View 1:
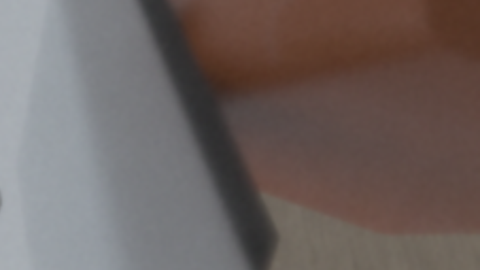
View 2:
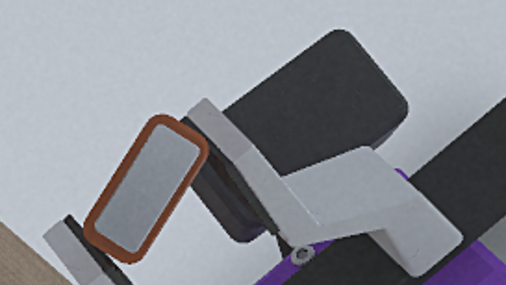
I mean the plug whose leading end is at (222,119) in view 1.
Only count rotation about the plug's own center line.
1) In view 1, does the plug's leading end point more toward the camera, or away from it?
Away
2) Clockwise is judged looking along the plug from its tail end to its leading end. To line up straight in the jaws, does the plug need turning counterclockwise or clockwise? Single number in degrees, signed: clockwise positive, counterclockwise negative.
-17
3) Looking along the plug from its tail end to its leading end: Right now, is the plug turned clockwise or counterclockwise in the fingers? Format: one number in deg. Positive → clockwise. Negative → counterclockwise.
17
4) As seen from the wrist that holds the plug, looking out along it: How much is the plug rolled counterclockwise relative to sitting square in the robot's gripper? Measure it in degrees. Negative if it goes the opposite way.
-17
